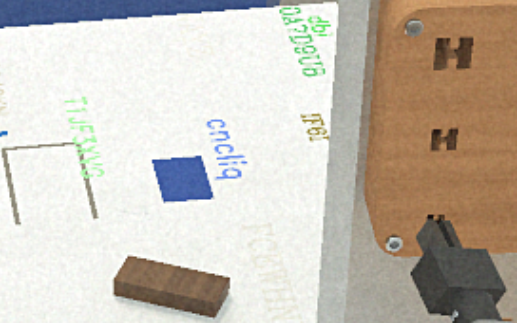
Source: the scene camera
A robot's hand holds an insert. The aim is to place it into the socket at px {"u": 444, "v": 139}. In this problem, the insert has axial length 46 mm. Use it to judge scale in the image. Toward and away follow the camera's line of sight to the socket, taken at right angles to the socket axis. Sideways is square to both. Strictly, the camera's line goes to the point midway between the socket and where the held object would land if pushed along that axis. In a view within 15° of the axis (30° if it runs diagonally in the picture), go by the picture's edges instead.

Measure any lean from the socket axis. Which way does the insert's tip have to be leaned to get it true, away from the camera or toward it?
Away
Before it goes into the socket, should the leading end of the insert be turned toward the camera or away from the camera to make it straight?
away
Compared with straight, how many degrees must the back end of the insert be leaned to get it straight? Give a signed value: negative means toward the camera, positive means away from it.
-17°
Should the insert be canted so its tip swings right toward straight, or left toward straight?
Right
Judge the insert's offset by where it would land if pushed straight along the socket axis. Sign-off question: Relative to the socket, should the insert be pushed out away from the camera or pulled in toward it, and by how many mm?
Out away from the camera, 7.2 mm
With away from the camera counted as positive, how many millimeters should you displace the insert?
7.2 mm
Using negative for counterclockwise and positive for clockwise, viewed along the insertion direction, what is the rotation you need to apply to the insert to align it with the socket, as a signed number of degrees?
-20°
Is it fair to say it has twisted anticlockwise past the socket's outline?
No
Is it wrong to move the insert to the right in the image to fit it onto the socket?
No
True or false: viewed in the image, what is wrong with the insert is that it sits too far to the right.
False
